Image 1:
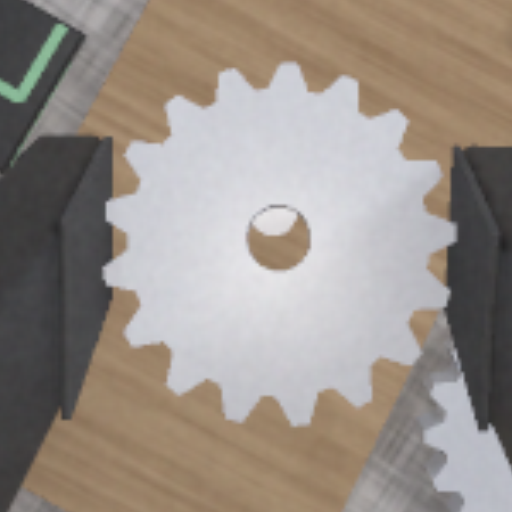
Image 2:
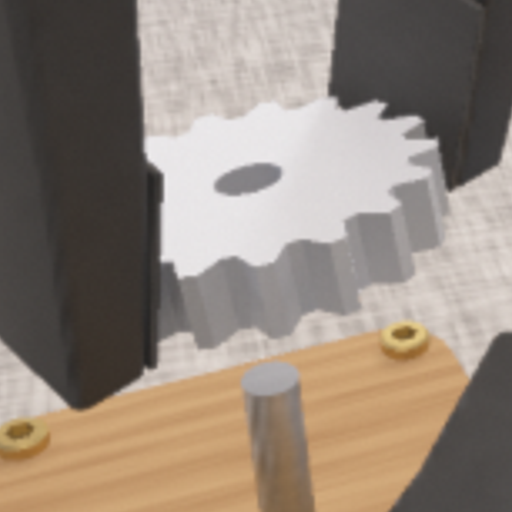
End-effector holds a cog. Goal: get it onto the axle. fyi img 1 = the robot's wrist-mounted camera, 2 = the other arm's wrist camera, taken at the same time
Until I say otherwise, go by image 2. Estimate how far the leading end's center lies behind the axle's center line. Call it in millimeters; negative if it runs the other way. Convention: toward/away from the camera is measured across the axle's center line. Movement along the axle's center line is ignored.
-1
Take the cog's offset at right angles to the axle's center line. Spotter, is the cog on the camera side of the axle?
Yes
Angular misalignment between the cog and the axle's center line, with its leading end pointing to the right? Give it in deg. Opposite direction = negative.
6
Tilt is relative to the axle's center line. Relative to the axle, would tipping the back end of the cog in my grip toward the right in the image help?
Yes
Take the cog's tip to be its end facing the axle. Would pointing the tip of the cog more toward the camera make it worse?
Yes
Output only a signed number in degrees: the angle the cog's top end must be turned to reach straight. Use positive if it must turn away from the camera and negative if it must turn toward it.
-4
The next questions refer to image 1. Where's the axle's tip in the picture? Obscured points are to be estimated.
(273, 211)
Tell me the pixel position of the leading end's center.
(278, 239)
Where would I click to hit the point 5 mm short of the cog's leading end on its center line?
(278, 238)
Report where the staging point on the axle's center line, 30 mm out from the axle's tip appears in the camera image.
(281, 234)
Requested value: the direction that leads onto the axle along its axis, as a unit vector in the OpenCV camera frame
[-0.03, 0.13, 0.99]
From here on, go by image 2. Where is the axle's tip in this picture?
(270, 378)
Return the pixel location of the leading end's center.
(264, 246)
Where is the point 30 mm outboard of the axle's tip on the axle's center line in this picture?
(237, 128)
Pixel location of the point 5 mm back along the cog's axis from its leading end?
(254, 203)
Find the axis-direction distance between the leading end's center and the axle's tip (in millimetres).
17 mm
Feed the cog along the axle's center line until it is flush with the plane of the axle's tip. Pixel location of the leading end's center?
(282, 383)
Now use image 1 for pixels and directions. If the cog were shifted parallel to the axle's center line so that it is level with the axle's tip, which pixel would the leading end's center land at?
(274, 225)
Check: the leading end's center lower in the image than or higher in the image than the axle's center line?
lower
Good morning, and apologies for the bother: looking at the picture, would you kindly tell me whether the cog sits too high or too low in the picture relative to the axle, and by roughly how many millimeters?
Too low, by 2 mm
